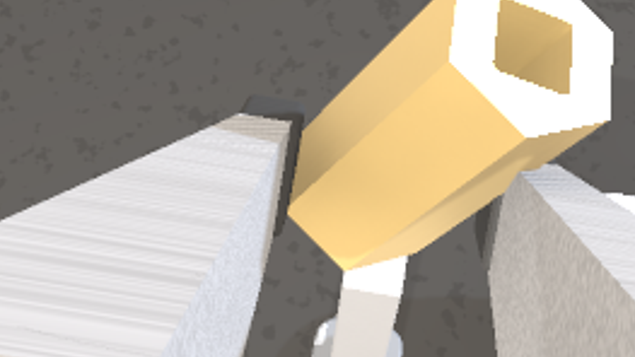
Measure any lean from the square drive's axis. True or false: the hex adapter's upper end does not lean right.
false
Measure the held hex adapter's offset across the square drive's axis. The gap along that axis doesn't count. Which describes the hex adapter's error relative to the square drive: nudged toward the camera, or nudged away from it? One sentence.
It's nudged toward the camera.
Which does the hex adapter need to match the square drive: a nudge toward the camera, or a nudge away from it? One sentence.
It needs a nudge away from the camera.
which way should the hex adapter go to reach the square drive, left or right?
right
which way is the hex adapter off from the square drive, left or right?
left
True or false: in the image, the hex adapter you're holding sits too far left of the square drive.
True
